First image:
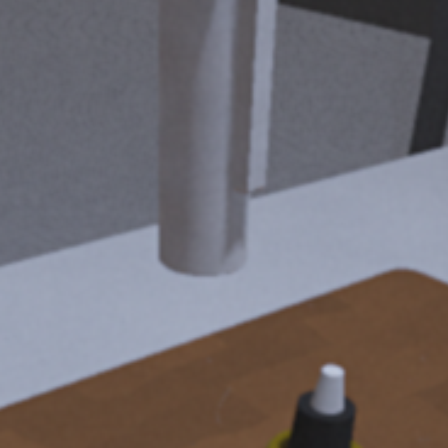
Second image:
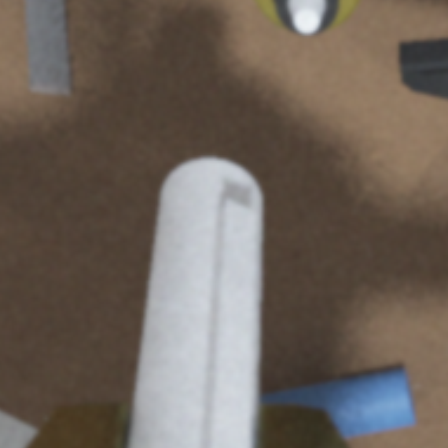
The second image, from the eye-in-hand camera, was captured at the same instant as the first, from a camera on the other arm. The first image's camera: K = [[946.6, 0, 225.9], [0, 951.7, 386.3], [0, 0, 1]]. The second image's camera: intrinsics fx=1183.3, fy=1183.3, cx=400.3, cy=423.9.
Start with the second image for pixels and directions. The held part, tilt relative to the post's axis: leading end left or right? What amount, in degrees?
Left, 1 degree
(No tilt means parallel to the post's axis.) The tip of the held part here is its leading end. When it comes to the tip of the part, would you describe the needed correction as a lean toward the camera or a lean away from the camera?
Away
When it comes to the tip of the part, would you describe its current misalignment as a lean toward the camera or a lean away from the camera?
Toward
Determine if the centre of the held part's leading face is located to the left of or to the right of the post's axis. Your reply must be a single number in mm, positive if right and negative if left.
-9.7
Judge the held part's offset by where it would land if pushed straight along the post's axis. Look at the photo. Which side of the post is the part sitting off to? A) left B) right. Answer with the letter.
A
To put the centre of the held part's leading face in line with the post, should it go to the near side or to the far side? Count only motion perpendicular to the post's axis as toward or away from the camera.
Near side
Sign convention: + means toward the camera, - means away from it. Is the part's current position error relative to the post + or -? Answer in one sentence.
The error is -.
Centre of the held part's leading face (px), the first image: (202, 259)
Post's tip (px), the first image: (332, 370)
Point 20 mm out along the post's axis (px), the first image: (358, 220)
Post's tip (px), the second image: (306, 21)
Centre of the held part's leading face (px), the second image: (211, 201)
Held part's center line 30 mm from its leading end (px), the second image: (199, 365)
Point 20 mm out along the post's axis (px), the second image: (307, 98)
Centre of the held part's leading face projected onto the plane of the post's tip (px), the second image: (215, 169)
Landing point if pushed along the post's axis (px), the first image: (197, 311)
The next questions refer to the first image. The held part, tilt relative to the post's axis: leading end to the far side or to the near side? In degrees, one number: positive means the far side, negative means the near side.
1
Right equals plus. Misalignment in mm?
-18.8 mm
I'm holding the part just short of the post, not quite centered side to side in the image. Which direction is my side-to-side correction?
Rightward.
